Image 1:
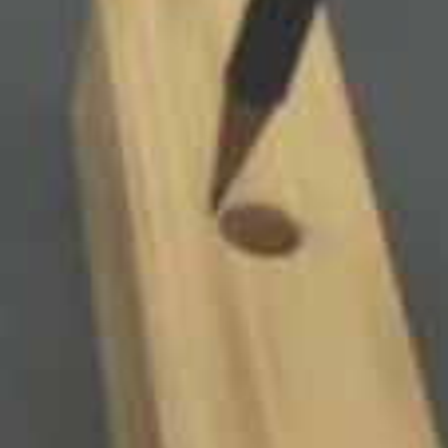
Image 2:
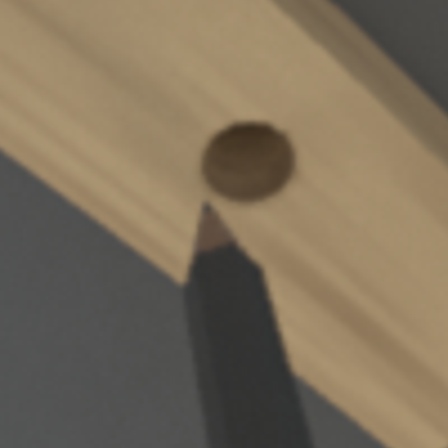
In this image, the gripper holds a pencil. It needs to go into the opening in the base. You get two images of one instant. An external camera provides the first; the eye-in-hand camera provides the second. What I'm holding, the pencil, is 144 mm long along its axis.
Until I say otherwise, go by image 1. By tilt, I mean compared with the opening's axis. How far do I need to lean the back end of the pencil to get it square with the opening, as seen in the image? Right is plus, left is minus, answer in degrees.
-6°
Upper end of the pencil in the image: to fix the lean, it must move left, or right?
left
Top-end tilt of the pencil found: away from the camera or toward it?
The top end is tilted 3° away from the camera.
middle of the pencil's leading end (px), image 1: (210, 215)
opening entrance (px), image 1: (261, 226)
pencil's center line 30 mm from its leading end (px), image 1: (270, 40)
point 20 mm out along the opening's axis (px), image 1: (286, 111)
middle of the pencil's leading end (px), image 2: (206, 204)
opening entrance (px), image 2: (248, 165)
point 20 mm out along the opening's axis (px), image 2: (256, 242)
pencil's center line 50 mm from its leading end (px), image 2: (250, 404)
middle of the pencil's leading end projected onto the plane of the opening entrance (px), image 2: (206, 201)
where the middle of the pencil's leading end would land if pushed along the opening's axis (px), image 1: (209, 220)
